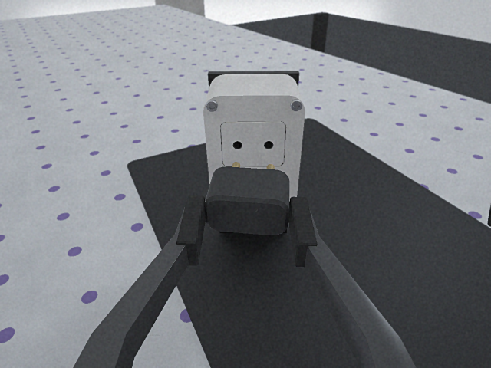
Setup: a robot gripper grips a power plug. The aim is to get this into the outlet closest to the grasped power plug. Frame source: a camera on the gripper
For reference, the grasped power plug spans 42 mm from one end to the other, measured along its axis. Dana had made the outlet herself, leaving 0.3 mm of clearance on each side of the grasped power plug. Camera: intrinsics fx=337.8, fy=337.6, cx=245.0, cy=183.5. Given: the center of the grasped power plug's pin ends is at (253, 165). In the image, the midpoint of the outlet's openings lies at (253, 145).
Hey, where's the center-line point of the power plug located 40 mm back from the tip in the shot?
(246, 215)
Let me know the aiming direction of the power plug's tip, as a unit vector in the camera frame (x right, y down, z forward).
[0.10, -0.62, 0.77]
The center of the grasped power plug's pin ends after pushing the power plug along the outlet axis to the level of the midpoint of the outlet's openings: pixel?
(253, 145)
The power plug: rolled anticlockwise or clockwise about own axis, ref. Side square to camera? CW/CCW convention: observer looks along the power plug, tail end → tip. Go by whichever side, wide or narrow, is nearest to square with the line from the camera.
Anticlockwise
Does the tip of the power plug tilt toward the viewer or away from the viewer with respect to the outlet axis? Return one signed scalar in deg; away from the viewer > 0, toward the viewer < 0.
-3
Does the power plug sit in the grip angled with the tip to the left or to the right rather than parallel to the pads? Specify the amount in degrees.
Right, 5°
